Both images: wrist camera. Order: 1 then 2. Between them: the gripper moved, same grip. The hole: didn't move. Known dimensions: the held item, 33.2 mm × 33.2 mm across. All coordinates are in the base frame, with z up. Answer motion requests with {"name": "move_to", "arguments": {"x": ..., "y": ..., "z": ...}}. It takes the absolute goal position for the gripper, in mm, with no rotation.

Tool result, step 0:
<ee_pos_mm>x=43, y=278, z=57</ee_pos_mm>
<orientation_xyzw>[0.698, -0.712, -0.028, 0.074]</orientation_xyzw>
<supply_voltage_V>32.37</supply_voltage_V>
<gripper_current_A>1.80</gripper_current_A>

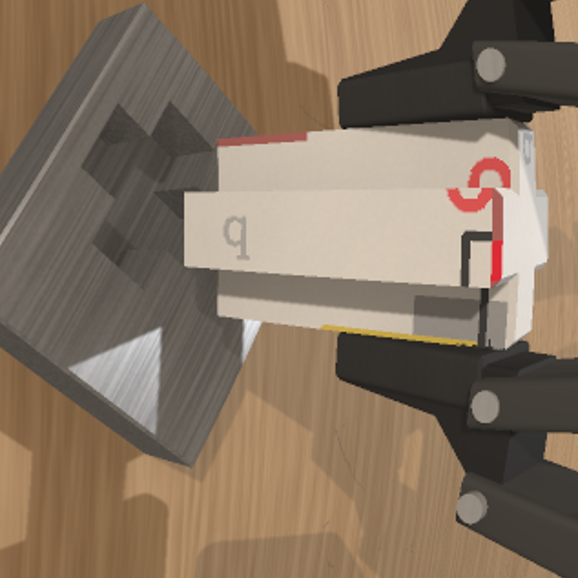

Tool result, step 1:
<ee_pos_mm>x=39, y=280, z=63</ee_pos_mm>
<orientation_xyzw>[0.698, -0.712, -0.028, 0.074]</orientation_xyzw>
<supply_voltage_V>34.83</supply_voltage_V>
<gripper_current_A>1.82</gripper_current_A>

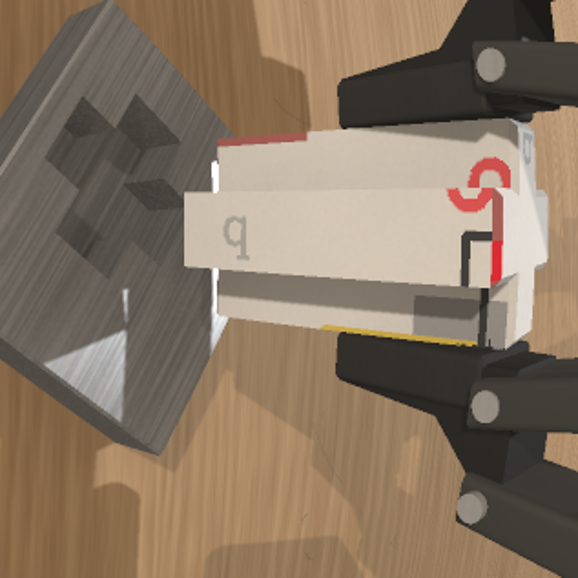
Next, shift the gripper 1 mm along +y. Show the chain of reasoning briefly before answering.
Now at x=39, y=280, z=63
Move by x=0, y=1, z=0
x: 39 + 0 = 39
y: 280 + 1 = 281
z: 63 + 0 = 63
So: {"name": "move_to", "arguments": {"x": 39, "y": 281, "z": 63}}
